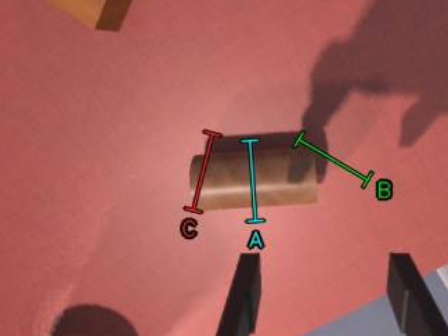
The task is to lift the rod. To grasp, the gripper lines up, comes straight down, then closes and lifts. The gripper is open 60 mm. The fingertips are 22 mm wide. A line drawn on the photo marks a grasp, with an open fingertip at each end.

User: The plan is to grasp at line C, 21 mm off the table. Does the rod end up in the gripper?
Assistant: Yes.
